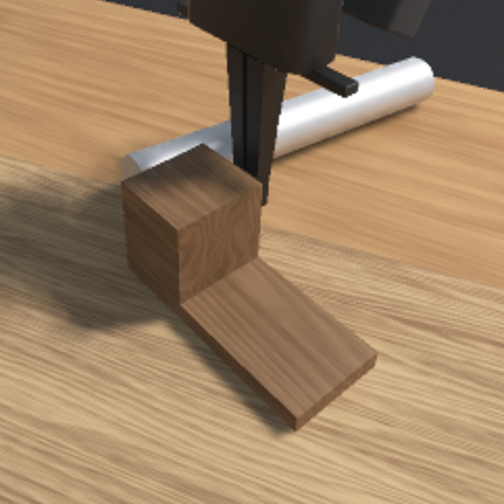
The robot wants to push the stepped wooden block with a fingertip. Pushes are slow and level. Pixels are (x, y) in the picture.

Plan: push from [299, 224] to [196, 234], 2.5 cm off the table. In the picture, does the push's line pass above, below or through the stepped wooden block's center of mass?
Above it

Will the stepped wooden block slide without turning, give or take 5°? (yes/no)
no
